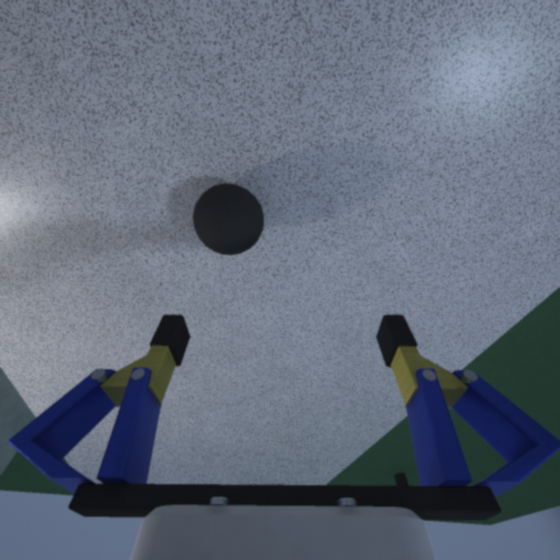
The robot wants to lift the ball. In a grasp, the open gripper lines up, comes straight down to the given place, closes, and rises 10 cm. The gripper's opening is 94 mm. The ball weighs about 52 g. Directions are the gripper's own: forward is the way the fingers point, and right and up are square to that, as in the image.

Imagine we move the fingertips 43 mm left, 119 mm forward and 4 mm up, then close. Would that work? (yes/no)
yes

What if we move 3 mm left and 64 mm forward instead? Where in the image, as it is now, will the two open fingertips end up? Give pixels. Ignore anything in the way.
[209, 254] and [348, 254]

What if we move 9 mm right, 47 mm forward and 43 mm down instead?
[230, 316] and [359, 316]

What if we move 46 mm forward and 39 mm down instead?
[217, 313] and [348, 313]

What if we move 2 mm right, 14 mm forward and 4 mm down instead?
[199, 312] and [373, 312]

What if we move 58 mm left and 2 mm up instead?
[69, 323] and [260, 324]

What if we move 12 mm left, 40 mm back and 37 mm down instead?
[155, 445] and [358, 447]

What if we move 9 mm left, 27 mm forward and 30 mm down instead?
[195, 324] and [341, 325]

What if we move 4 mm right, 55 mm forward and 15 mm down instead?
[219, 280] and [356, 280]
